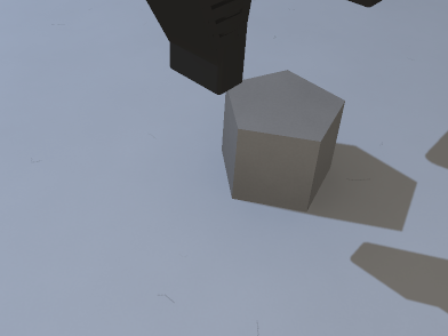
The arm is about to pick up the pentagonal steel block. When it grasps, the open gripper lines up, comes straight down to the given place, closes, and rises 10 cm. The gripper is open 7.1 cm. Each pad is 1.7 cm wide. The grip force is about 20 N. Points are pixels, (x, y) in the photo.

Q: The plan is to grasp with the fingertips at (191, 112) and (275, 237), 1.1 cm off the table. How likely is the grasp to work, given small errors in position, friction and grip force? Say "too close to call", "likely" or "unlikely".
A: too close to call
